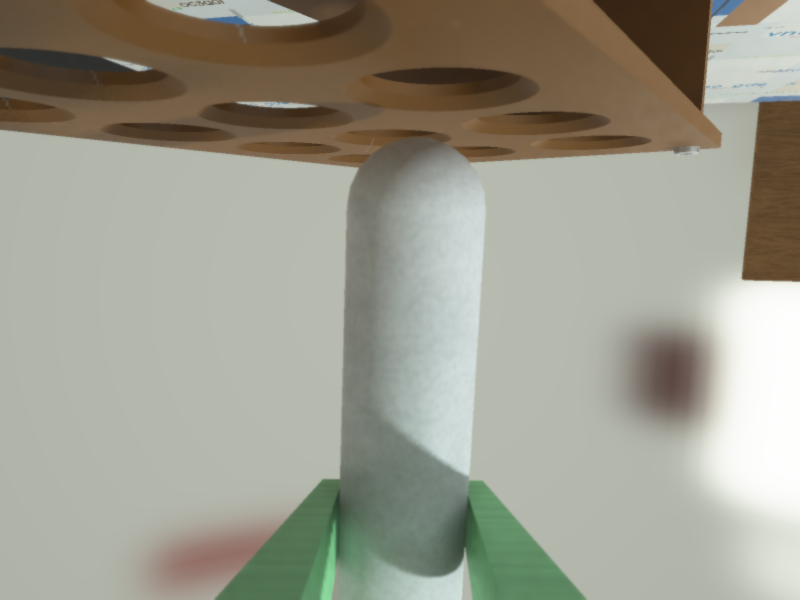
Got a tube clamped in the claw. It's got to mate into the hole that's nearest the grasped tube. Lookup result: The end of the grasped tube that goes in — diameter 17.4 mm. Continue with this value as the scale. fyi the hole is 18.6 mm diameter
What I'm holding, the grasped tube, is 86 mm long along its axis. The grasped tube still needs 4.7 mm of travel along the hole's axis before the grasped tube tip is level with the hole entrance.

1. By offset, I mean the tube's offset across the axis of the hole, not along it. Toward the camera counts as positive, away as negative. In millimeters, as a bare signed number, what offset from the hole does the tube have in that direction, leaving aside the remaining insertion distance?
-3.5
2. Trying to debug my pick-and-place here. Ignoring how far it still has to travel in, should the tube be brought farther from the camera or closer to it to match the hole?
Closer
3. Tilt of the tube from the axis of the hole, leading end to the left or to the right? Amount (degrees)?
2° right
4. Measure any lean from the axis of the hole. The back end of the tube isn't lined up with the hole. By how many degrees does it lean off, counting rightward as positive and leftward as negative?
-2°
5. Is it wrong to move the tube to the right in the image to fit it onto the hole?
No
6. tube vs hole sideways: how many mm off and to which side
2.4 mm, left
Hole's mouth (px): (439, 93)
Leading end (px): (419, 139)
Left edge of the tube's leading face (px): (405, 138)
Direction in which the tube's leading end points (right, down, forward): [0.04, -0.99, -0.15]
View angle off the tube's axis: 82°
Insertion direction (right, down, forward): [0.00, -0.99, -0.15]
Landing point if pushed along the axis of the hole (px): (419, 99)
